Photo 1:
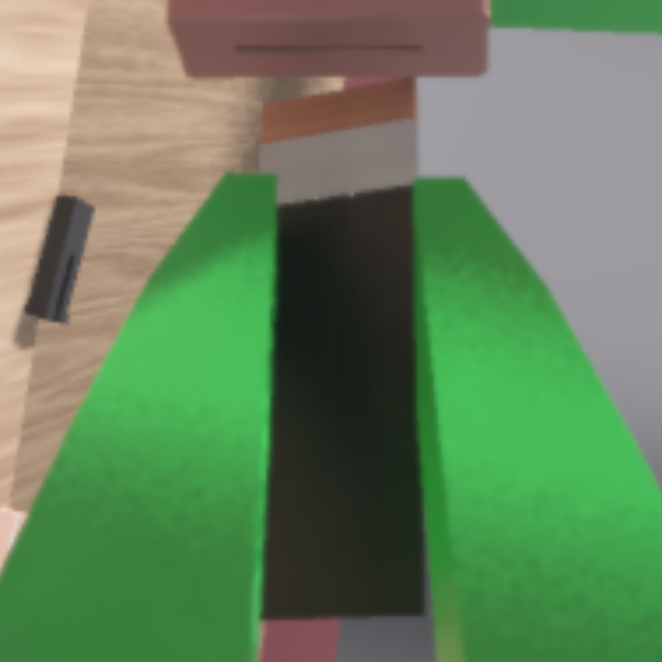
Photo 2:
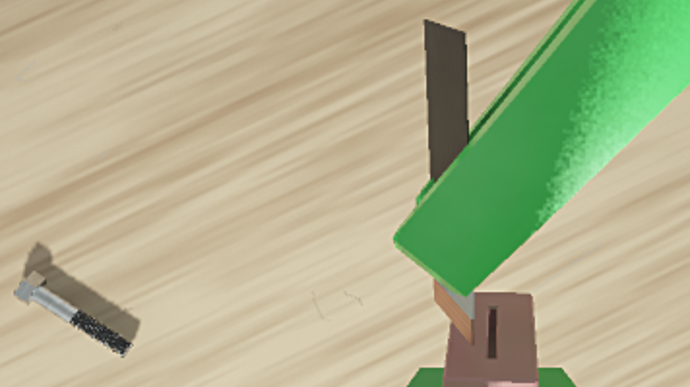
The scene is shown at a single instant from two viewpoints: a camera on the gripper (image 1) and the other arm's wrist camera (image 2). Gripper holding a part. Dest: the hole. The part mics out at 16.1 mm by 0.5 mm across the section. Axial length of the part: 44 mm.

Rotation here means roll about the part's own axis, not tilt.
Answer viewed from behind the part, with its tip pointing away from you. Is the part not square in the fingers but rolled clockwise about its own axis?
no
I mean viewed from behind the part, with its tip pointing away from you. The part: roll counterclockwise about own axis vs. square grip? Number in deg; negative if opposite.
29
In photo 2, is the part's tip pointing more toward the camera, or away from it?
away
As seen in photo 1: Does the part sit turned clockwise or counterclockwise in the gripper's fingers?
counterclockwise
